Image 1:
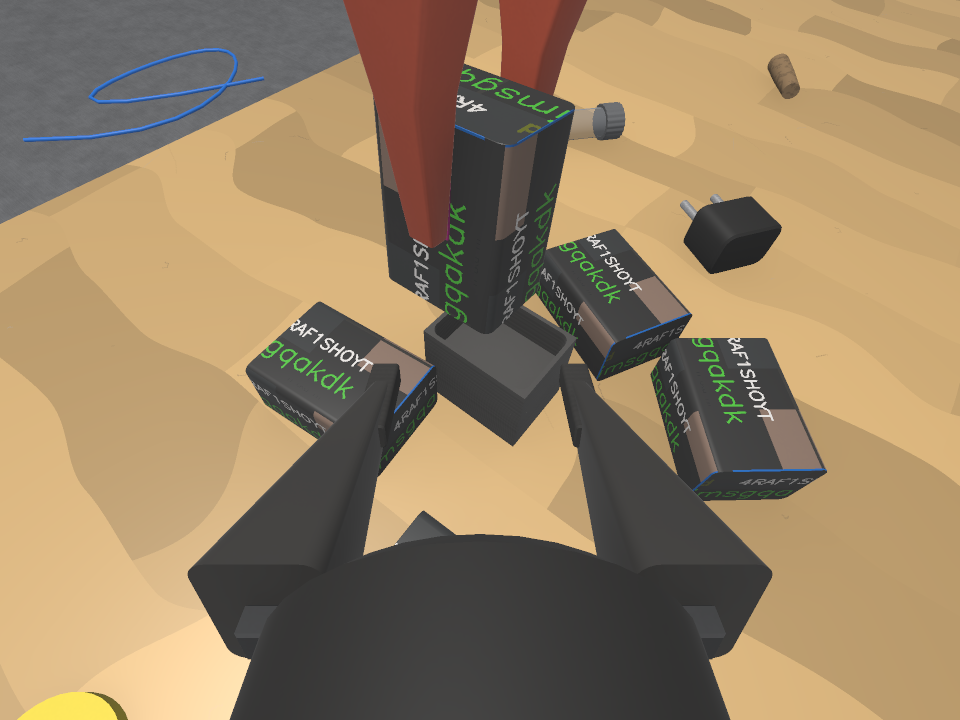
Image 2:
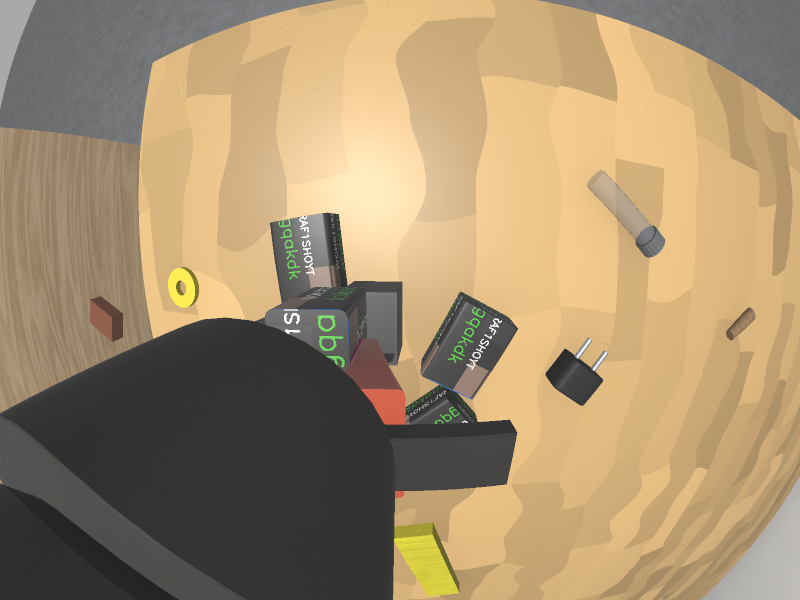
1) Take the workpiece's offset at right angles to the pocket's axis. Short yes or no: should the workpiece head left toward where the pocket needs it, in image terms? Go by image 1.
No

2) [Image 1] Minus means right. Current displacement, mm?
13.7 mm

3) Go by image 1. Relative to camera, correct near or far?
Far

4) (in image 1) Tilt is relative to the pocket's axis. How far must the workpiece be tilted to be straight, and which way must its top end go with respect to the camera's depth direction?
6 degrees, top end toward the camera
